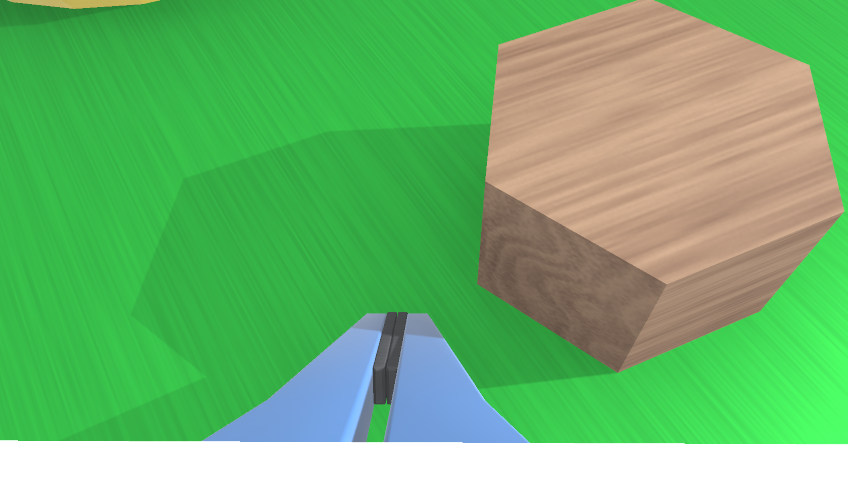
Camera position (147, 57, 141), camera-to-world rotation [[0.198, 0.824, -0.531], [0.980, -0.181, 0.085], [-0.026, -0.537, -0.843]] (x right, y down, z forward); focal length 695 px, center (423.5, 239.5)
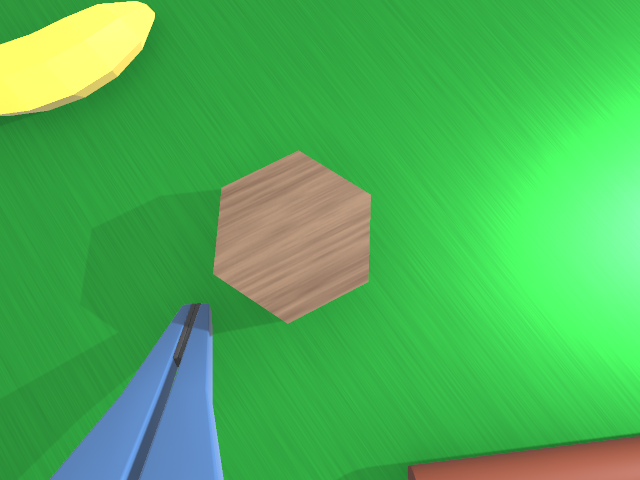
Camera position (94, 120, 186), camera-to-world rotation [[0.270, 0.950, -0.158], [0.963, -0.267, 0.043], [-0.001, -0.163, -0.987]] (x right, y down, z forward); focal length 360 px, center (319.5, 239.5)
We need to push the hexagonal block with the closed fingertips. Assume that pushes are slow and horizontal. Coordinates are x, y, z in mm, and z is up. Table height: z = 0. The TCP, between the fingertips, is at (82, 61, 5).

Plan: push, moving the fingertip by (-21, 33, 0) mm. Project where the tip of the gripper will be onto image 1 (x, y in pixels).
(519, 222)

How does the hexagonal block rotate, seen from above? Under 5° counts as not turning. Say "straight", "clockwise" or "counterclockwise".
clockwise
